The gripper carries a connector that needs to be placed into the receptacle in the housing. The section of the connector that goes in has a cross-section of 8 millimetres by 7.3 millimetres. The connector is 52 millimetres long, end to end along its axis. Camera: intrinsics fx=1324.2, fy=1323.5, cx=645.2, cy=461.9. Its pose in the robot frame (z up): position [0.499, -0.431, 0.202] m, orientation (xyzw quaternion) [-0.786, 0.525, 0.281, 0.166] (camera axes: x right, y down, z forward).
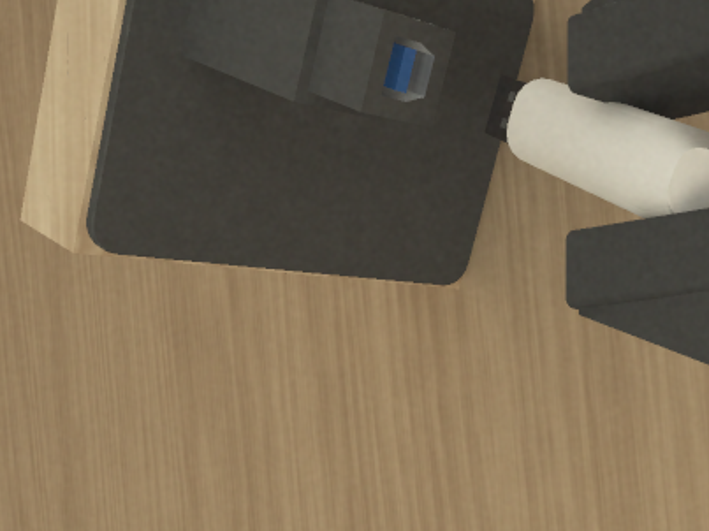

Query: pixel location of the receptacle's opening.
(409, 71)

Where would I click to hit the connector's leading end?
(515, 110)

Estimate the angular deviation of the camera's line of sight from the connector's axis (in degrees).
24 deg

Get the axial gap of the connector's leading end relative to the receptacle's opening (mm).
24 mm

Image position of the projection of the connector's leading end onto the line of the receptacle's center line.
(521, 111)

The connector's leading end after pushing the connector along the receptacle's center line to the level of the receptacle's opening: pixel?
(403, 70)

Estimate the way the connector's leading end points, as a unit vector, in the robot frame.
[-0.01, 0.93, -0.36]

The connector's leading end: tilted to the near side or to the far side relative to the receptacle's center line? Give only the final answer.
Far side

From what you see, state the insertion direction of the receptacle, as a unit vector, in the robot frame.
[0.00, 1.00, 0.00]

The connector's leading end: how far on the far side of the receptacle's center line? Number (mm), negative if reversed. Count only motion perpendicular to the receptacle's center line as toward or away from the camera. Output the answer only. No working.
-1

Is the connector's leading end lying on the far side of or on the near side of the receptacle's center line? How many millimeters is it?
Near side, 1 mm

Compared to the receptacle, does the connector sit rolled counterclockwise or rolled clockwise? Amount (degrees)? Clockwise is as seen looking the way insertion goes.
Clockwise, 2 deg

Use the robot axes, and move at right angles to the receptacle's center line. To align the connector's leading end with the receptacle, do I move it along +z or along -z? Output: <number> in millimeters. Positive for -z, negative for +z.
1
